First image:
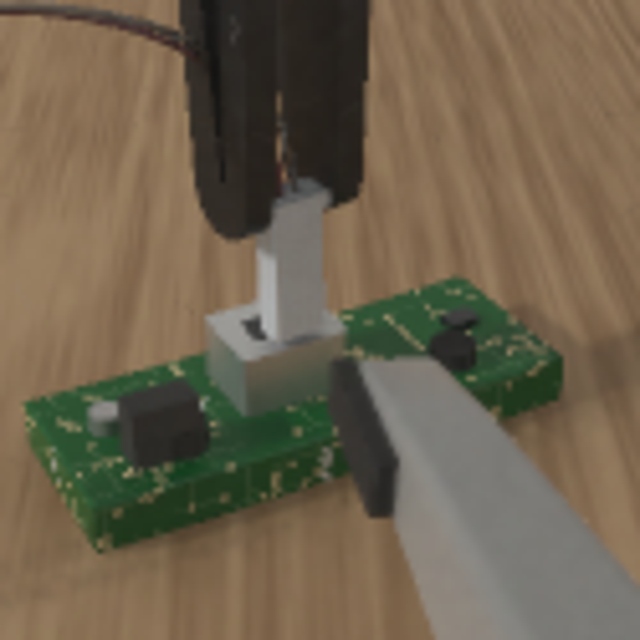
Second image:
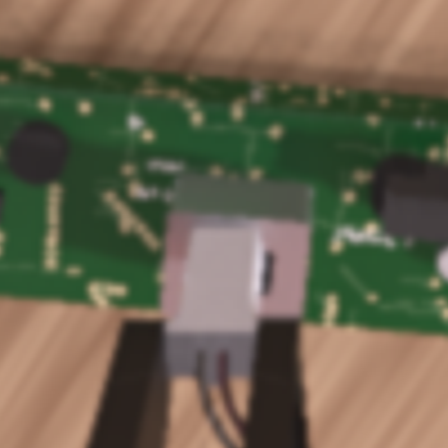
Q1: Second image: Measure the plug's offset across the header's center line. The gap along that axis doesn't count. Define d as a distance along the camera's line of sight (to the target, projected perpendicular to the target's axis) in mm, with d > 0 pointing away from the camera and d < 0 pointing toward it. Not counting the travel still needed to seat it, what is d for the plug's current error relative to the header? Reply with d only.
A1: -2.7
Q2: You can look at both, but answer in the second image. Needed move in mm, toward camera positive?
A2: -2.7 mm
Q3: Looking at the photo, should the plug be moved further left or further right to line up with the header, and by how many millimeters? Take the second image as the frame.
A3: Further right, 1.2 mm
